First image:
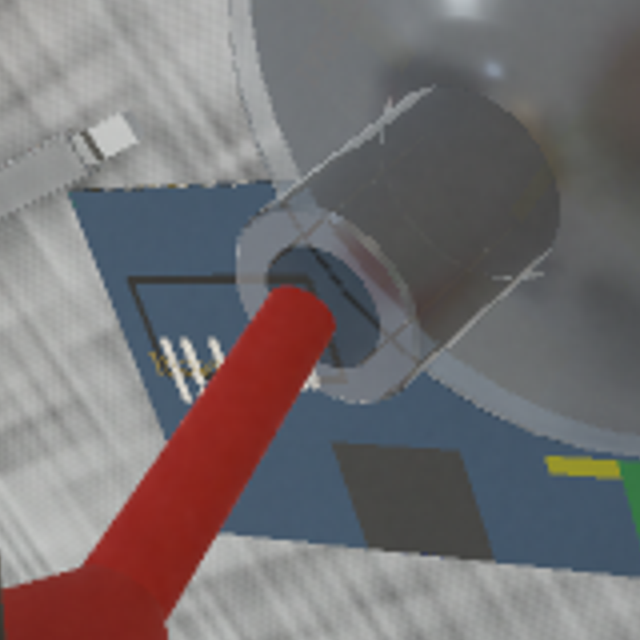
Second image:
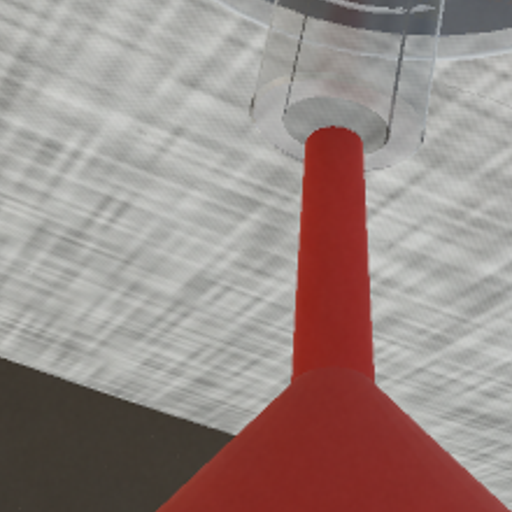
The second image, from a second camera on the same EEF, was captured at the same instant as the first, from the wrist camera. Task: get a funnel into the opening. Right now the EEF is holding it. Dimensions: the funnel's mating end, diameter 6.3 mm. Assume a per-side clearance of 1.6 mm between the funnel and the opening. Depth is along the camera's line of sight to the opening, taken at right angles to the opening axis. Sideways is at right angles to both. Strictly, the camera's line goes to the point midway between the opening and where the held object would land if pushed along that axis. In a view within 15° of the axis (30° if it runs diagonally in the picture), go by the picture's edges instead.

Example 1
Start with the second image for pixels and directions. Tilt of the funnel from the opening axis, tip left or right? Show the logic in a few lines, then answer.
Tip at (334, 146)
30 mm back along its center line: (333, 447)
If it were straight, that would be at (275, 480)
The difference has a component of 50.1 px right
At about 13.57 px/mm, that's 50.1 / 13.57 = 3.7 mm
Its rear end leans asin(3.7 / 30) = 7° that way, so its tip points left
So: Left
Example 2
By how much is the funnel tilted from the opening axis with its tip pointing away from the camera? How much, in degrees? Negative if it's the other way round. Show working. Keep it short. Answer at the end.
If it were straight, the funnel would be seen about 59° from end-on
It's seen about 46° from end-on
Its rear end leans 59 - 46 = 13° towards the camera, so its tip points away from the camera
So: 13
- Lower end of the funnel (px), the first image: (301, 313)
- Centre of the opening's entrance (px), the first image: (322, 307)
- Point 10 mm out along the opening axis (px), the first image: (233, 382)
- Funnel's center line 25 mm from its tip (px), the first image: (120, 598)
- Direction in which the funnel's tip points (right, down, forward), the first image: [0.54, -0.72, 0.43]
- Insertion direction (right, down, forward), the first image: [0.70, -0.52, 0.49]
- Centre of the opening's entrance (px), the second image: (336, 127)
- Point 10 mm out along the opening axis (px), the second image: (317, 229)
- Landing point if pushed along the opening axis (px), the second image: (337, 131)
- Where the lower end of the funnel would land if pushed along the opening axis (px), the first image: (315, 302)
